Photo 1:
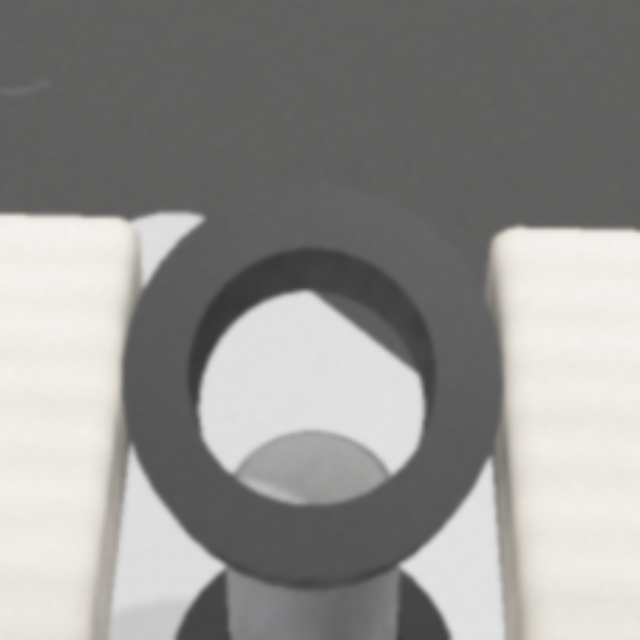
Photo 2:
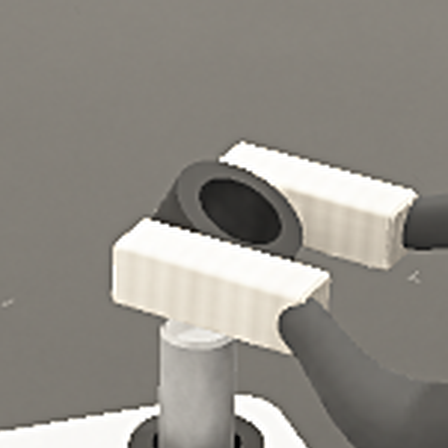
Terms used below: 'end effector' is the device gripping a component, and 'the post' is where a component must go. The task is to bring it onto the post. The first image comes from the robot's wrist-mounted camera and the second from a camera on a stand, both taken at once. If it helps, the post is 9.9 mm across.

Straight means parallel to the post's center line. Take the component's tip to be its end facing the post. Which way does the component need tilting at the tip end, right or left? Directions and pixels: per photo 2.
Right
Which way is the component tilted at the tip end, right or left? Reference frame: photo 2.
Left
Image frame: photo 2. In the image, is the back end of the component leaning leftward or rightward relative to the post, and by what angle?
Rightward, 26°
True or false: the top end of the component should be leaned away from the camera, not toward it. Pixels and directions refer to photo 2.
True
